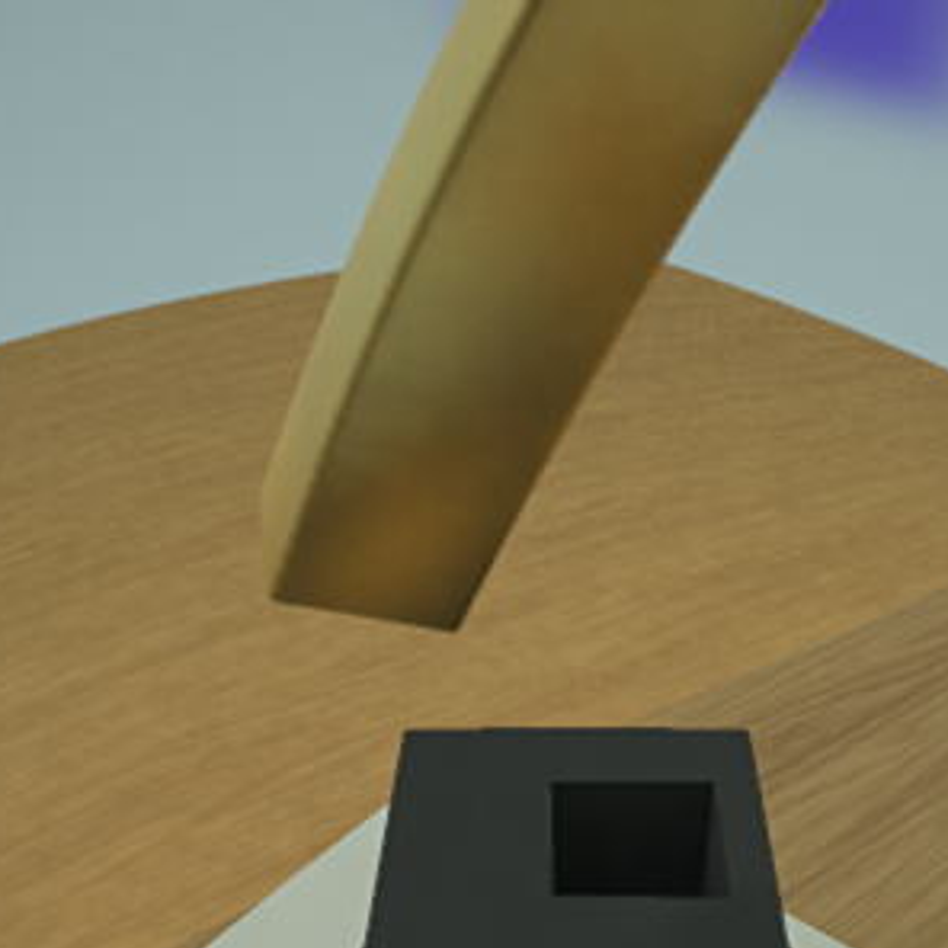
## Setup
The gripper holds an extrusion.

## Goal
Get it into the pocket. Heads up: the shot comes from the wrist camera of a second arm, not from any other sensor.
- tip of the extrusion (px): (357, 554)
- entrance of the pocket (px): (636, 835)
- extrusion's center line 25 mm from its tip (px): (450, 346)
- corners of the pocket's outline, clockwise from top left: (550, 780), (714, 781), (731, 897), (547, 897)
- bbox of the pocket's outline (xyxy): [547, 780, 731, 897]
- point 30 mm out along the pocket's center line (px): (646, 612)
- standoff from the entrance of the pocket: 34.9 mm
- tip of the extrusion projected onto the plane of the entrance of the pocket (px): (393, 812)
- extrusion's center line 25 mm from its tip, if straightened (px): (330, 320)
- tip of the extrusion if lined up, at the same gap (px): (648, 570)

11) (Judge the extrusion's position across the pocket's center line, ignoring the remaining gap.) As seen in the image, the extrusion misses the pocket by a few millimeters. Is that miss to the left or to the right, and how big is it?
To the left, 28.6 mm

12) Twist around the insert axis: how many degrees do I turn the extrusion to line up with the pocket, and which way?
15°, clockwise

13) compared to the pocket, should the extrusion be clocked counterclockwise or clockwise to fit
clockwise

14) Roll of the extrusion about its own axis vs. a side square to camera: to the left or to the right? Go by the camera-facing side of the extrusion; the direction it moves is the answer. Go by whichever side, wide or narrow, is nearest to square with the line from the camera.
right

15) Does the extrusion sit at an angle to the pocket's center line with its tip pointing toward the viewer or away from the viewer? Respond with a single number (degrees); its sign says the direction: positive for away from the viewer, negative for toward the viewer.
+7

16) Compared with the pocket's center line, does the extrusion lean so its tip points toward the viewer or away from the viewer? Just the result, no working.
away

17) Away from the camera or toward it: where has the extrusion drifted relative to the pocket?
Away from it

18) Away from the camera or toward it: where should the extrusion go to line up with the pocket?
Toward it

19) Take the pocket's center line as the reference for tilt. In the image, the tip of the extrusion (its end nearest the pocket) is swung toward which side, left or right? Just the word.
left

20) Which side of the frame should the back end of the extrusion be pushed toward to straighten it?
Left
